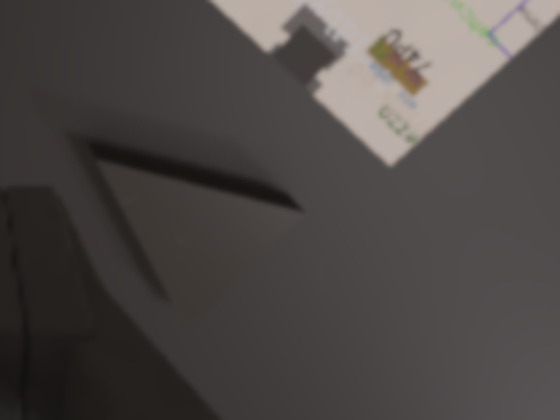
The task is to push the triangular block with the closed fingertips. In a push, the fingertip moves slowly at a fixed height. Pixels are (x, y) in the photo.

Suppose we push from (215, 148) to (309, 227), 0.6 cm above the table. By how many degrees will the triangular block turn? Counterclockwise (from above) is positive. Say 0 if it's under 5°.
-19
